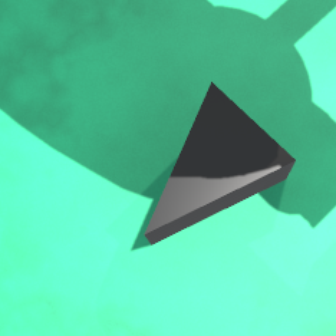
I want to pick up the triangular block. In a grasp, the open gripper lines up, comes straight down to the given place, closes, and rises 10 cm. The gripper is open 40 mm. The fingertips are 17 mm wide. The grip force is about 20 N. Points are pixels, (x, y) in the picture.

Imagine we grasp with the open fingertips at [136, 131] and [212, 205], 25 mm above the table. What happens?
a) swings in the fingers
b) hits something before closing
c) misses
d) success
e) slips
b
